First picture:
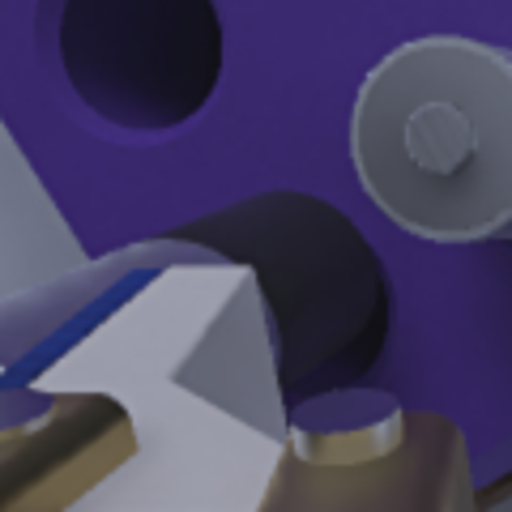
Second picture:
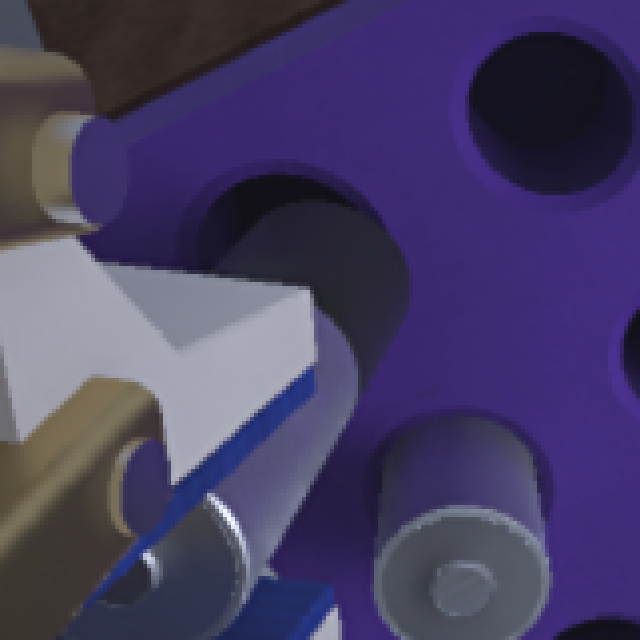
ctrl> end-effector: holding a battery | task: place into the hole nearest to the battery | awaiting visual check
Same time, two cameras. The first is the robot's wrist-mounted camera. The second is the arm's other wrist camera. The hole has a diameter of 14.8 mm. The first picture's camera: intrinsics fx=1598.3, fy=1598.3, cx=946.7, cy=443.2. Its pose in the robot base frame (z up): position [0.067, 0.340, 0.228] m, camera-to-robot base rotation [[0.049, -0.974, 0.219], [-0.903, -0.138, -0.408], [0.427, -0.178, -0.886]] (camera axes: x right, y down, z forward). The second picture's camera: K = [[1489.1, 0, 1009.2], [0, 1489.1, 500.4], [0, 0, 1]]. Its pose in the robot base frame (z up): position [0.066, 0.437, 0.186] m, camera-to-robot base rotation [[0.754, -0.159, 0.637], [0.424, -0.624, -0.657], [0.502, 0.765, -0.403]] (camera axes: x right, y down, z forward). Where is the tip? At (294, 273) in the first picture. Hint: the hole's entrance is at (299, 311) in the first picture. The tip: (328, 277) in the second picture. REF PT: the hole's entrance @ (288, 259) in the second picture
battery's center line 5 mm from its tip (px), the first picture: (270, 286)
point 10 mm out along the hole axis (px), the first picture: (237, 319)
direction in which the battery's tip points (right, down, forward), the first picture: [0.00, -0.32, 0.95]
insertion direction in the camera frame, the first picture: [0.10, -0.14, 0.98]
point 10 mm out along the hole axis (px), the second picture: (277, 288)
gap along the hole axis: 2 mm
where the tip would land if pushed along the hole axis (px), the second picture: (330, 271)
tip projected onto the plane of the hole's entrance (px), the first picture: (308, 272)
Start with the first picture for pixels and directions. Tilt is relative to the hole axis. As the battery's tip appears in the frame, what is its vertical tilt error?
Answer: Tip tilted up
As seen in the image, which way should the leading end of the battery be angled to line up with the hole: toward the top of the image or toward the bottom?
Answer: bottom
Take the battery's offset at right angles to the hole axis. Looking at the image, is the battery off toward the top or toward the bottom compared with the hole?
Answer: It's off toward the top of the image.
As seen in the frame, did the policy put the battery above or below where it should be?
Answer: Above
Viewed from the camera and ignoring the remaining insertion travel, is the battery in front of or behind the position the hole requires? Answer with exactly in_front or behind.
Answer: in_front
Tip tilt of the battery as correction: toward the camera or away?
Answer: As correction, the tip should be tilted 5° toward the camera.
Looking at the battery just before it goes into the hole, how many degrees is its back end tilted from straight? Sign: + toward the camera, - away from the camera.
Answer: +5°
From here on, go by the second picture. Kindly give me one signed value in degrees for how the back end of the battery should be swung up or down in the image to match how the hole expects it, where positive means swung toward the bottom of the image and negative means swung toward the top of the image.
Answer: -5°
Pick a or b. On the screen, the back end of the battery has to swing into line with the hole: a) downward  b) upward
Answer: b
